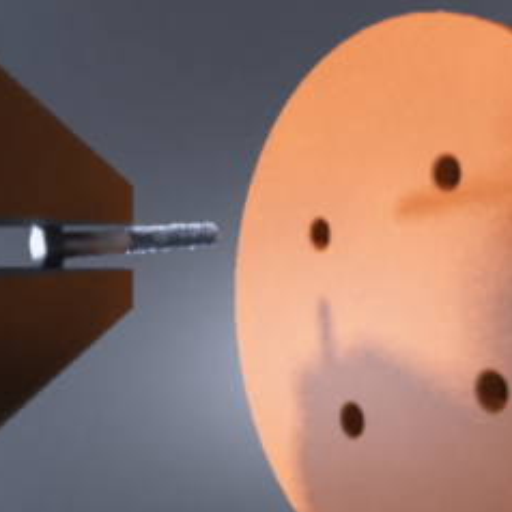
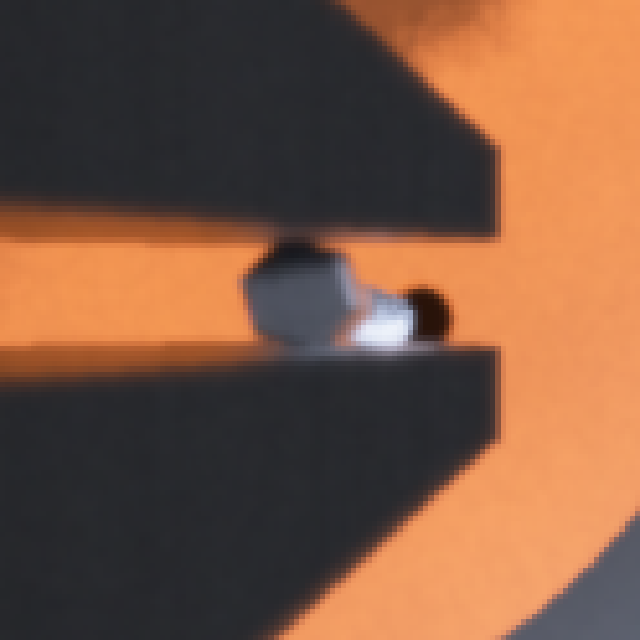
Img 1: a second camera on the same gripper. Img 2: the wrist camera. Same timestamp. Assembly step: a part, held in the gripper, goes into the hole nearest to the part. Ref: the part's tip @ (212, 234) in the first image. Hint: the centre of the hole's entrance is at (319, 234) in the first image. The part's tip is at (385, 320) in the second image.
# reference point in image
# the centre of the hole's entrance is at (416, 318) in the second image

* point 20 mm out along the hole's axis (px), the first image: (185, 233)
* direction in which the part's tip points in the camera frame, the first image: [0.80, -0.07, 0.60]
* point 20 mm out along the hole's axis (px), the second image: (339, 323)
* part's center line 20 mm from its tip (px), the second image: (303, 295)
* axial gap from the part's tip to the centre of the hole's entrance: 15.5 mm
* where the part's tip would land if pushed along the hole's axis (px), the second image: (439, 317)
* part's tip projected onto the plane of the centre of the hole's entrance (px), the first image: (312, 235)

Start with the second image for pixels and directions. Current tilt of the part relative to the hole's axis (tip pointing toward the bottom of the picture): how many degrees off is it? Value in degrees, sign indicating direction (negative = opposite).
4.1

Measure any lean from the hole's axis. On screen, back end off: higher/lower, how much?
Higher, 4.1°

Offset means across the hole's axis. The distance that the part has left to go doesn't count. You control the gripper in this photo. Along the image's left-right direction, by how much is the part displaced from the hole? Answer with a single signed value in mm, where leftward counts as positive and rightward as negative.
-1.4 mm

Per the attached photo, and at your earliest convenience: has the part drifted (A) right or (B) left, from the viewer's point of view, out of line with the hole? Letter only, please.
A

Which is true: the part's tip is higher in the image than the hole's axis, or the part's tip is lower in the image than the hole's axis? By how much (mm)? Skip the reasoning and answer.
higher, 0.1 mm

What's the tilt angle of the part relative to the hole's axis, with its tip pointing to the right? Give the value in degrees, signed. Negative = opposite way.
-1.6

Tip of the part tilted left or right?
Left

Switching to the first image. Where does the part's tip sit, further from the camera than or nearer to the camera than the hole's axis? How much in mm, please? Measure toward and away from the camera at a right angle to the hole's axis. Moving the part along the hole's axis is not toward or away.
further, 1.4 mm

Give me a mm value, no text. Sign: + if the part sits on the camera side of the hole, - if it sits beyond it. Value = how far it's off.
-1.4
